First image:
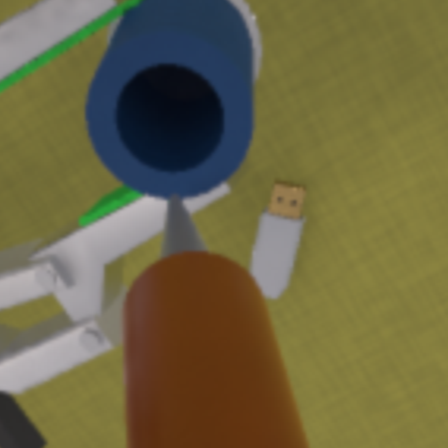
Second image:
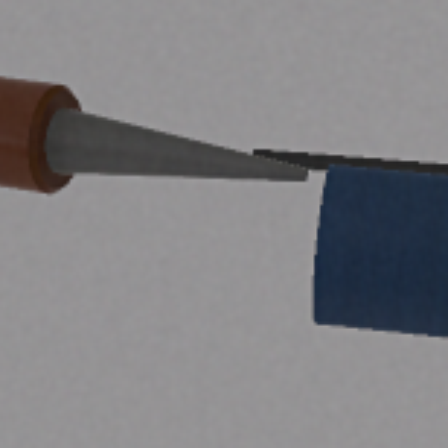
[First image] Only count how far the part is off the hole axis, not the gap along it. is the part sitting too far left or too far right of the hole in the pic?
too far right
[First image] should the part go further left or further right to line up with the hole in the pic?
further left
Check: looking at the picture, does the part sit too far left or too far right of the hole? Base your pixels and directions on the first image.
Too far right
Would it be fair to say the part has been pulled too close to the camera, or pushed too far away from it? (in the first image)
pushed
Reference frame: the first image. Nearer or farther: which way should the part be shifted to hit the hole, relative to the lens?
Nearer
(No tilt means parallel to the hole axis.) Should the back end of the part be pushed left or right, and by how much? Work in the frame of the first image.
Left, 6°
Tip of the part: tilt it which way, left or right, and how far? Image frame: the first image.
6° to the right
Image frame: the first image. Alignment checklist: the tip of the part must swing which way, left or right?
right
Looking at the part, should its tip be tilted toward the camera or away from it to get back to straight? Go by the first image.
toward
